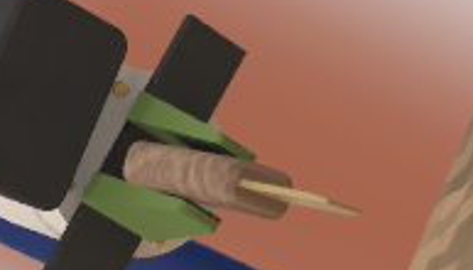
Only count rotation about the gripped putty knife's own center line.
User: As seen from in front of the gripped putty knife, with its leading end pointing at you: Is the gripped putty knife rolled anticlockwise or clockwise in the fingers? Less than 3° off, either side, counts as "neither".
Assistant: anticlockwise

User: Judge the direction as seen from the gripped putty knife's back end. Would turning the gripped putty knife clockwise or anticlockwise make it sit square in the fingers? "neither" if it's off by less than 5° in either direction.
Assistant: anticlockwise

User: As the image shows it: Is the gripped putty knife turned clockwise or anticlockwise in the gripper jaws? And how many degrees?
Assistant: 12.9° anticlockwise

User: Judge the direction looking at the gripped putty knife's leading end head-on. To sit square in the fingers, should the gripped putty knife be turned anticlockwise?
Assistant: no
